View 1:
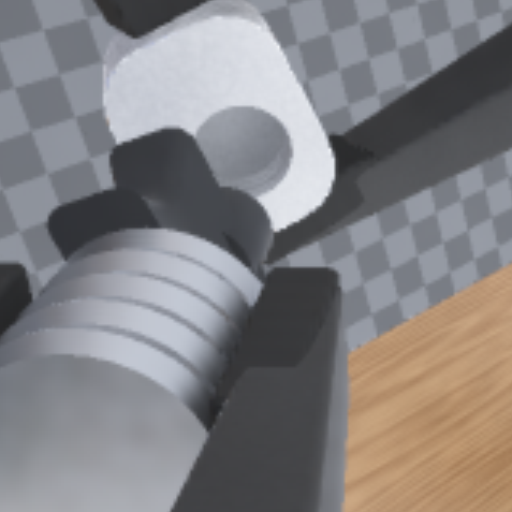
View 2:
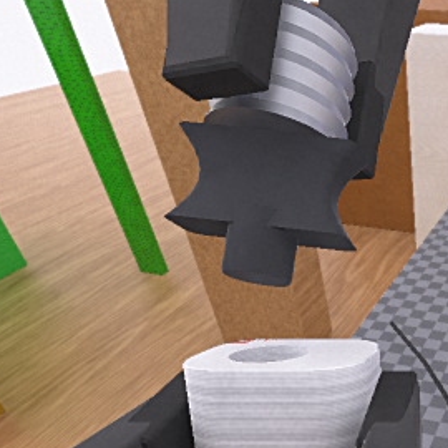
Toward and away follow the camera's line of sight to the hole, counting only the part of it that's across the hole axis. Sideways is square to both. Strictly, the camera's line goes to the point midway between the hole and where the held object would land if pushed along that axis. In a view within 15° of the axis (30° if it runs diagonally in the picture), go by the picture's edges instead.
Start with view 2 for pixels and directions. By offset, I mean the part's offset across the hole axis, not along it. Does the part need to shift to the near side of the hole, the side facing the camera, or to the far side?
near

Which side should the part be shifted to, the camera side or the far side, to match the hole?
The camera side, 5.5 mm.

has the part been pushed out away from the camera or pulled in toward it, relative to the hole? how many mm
pushed out away from the camera, 5.5 mm

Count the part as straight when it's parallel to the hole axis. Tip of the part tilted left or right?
Left

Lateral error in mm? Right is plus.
-0.8 mm

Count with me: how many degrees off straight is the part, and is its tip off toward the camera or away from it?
14.9 degrees, toward the camera.
